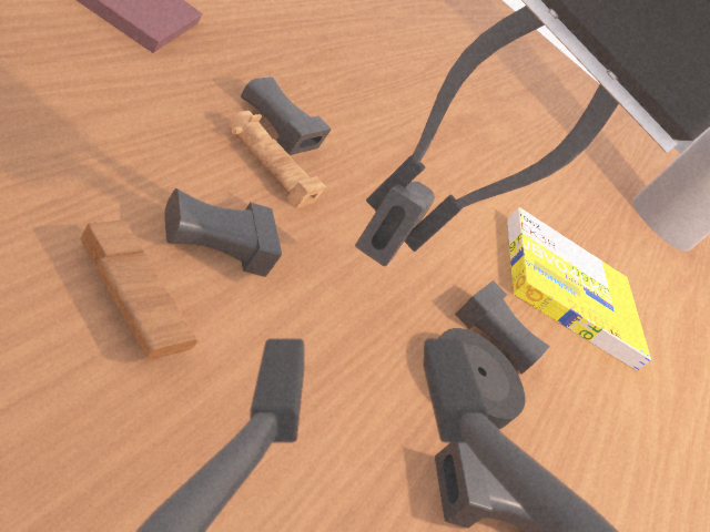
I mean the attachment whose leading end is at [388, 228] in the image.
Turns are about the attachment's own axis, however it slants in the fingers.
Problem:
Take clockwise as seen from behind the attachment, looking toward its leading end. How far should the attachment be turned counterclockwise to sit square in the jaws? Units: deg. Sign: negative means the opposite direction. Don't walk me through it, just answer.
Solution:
13

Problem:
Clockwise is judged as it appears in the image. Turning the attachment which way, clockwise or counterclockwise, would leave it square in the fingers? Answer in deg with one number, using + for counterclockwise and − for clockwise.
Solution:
-13

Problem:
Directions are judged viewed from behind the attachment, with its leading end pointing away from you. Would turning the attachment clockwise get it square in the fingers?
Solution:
No
